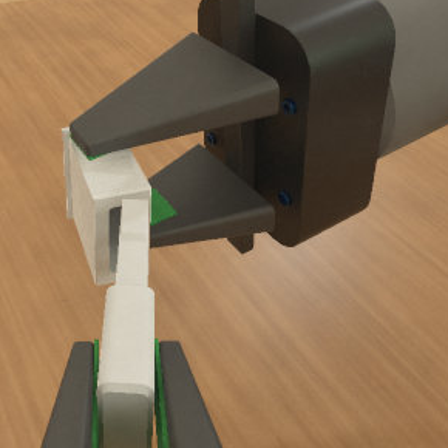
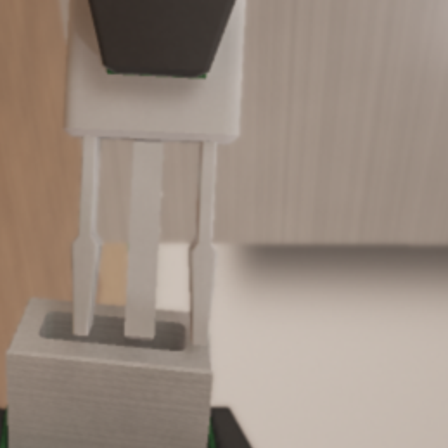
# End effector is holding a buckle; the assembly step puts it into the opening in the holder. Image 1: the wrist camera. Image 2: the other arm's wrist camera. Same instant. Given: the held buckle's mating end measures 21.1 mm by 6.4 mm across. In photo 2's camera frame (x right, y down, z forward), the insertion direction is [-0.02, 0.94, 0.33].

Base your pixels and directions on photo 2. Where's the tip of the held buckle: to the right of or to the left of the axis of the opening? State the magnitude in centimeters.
0.41 cm right
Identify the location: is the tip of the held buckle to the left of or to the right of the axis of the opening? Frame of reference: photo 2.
right
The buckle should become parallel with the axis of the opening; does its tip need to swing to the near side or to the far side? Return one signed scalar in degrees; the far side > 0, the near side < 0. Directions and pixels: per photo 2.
20
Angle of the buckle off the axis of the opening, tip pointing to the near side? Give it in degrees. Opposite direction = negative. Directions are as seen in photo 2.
20
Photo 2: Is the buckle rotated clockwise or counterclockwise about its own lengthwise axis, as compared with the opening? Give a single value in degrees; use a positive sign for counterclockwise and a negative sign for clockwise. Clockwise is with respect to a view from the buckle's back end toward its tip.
0
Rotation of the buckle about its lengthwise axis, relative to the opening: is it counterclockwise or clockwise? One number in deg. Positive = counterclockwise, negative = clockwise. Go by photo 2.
0
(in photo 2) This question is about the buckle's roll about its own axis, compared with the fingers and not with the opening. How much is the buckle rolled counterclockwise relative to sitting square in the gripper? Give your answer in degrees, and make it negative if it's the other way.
0
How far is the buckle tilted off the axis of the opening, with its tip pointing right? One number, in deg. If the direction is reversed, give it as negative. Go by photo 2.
0
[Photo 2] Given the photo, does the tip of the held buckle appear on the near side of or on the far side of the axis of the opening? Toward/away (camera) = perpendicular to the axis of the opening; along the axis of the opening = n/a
near side
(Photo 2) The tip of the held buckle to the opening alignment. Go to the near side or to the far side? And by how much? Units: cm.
0.29 cm to the far side
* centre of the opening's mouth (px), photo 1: (122, 239)
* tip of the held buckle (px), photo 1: (135, 229)
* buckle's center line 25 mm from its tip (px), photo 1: (131, 310)
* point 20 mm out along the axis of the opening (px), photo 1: (148, 299)
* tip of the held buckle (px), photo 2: (140, 334)
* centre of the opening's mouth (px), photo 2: (112, 330)
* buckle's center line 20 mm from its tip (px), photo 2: (146, 197)
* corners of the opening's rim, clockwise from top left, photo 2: (46, 310), (185, 323), (186, 352), (36, 337)
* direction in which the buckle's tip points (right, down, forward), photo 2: [-0.05, 1.00, -0.01]
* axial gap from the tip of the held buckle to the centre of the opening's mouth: 0.17 cm
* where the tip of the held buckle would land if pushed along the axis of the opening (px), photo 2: (139, 343)
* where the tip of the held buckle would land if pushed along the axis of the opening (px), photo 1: (133, 225)
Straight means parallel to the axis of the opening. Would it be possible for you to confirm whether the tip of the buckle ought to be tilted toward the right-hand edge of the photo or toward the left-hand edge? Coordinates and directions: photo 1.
It ought to be tilted toward the left-hand edge.
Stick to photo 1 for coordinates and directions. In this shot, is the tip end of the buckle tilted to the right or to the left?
It's tilted to the right.
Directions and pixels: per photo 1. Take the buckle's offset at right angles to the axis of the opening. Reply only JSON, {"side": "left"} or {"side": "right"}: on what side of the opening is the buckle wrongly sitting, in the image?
{"side": "right"}
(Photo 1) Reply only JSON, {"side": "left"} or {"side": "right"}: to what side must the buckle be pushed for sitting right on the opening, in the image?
{"side": "left"}
